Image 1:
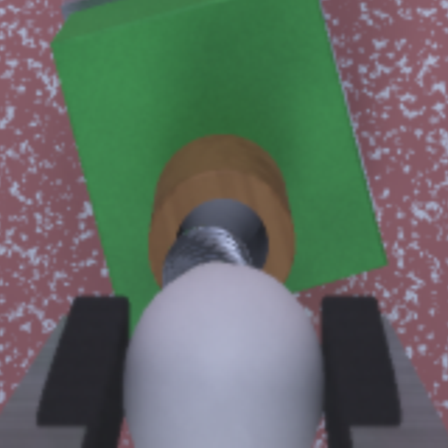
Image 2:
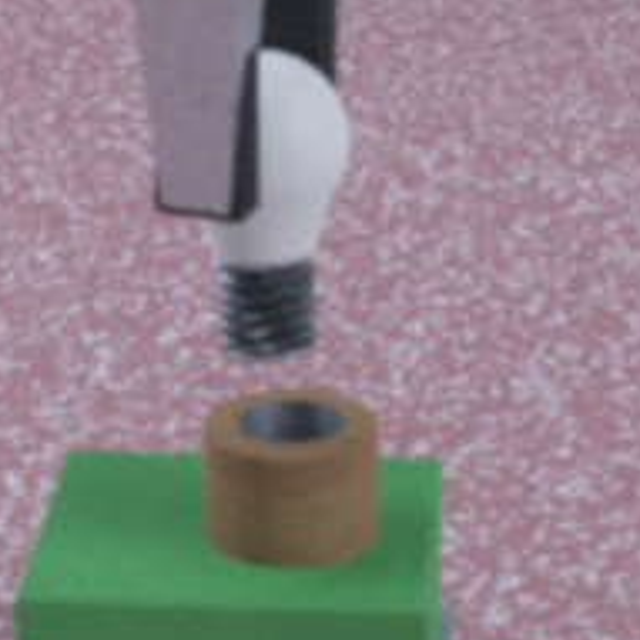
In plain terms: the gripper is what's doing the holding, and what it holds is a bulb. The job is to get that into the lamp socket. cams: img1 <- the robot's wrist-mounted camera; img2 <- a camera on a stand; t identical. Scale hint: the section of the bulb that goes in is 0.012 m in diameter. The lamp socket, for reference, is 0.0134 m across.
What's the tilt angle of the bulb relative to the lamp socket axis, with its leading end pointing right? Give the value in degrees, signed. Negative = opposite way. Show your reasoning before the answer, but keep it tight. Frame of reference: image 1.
Leading end at (206, 269)
30 mm back along its center line: (228, 405)
If it were straight, that would be at (204, 426)
The difference has a component of 24.1 px right
At about 10.17 px/mm, that's 24.1 / 10.17 = 2.4 mm
Its back end leans asin(2.4 / 30) = 5° that way, so its leading end points left
=> -5
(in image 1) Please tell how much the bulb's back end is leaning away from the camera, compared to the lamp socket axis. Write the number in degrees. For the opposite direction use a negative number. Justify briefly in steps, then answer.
Leading end at (206, 269)
30 mm back along its center line: (228, 405)
If it were straight, that would be at (204, 426)
The difference has a component of 19.1 px toward the camera
At about 10.4 px/mm, that's 19.1 / 10.4 = 1.8 mm
Its back end leans asin(1.8 / 30) = 3° that way, so its leading end points away from the camera
=> -3
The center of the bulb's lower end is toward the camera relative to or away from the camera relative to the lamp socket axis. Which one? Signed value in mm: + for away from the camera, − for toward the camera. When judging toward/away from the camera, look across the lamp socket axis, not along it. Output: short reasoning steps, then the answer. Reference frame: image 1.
Image 1: leading end at (206, 269), lamp socket at (221, 246)
Image 2: leading end at (268, 348), lamp socket at (290, 421)
Let g be the gap along the axis, d the offset away from image 1's camera, and s the offset to the right in image 1
s ≈ -2.1 mm
In image 1 it looks 2.7 mm out along the axis: 0.43 g + 0.9 d + 0.02 s = 2.7
In image 2 it looks 8.7 mm out along the axis: 0.92 g - 0.13 d + 0.38 s = 8.7
Solving: g = 10.1 mm, d = -1.8 mm
=> -1.8
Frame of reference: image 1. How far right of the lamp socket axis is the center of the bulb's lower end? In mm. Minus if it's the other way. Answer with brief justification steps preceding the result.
Leading end at (206, 269), lamp socket at (221, 246)
Gap along the axis ≈ 10.1 mm
Pushed straight in, it lands at (206, 233)
Its miss has a component of 15.0 px left
Scale that way ≈ 7.01 px/mm
Offset = 15.0 / 7.01 = 2.1 mm
=> -2.1
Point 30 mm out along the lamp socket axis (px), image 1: (225, 379)
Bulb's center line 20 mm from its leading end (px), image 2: (261, 185)
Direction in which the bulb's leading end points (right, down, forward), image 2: [0.04, 0.95, 0.32]
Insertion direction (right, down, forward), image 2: [0.01, 0.91, 0.41]
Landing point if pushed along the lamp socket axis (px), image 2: (270, 426)
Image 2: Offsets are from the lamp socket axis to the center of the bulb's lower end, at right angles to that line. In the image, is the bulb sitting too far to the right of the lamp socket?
No
